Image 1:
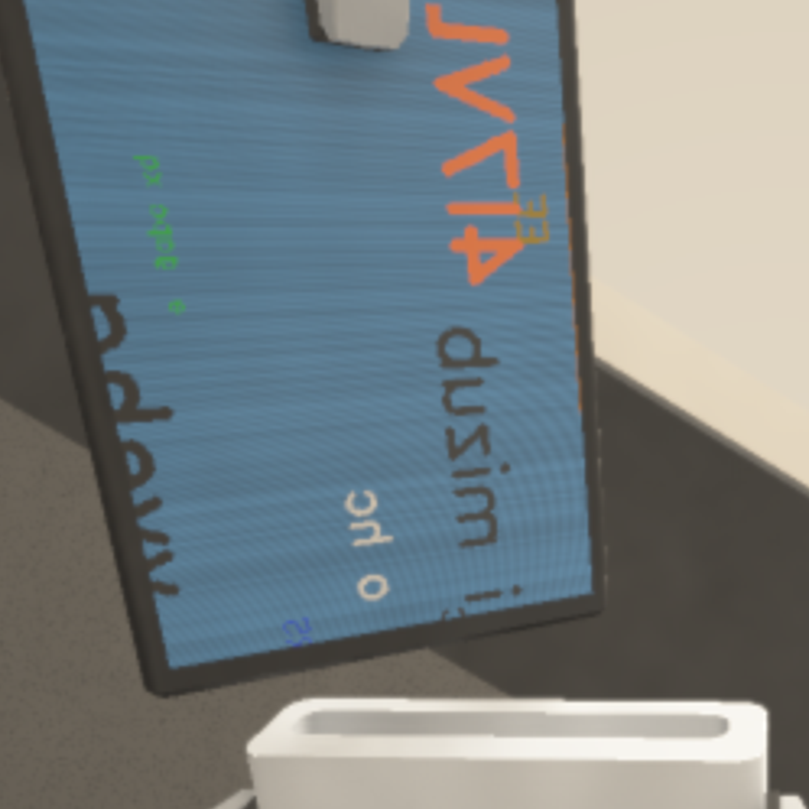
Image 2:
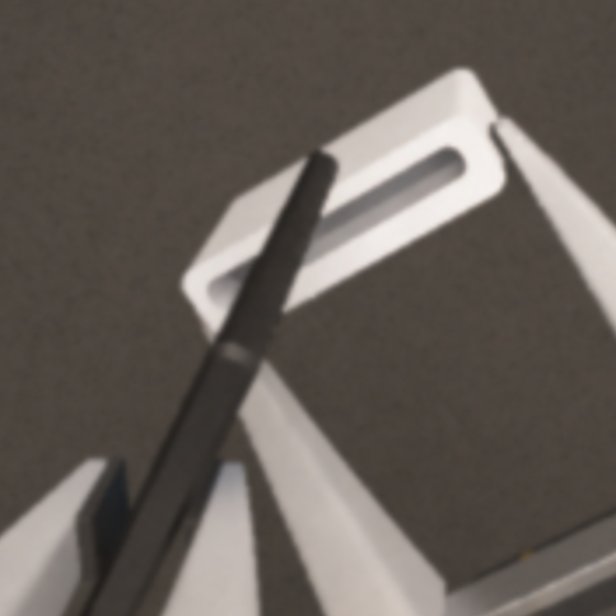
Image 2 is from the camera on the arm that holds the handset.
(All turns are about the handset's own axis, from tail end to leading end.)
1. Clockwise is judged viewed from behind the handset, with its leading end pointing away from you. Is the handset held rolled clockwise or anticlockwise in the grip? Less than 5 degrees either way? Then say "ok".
Clockwise
